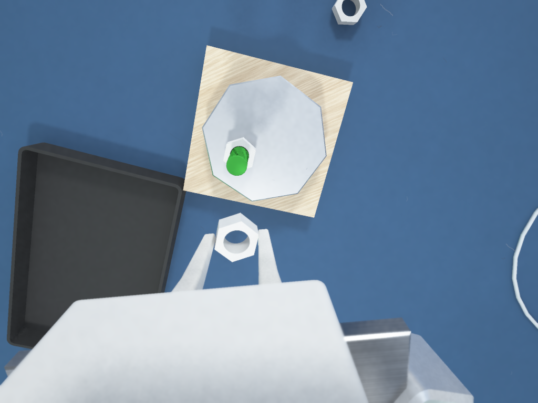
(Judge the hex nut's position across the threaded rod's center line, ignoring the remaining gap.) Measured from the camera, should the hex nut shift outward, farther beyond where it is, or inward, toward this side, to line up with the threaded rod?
Inward

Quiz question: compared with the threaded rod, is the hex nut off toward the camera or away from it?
Away from it

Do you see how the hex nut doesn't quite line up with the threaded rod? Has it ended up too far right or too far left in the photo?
It's ended up too far right.

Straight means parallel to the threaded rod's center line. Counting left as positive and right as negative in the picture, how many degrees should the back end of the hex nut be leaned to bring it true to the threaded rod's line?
6°

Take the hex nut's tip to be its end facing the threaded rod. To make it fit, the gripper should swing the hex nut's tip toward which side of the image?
Right

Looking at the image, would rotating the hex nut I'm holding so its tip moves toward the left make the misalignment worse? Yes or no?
Yes
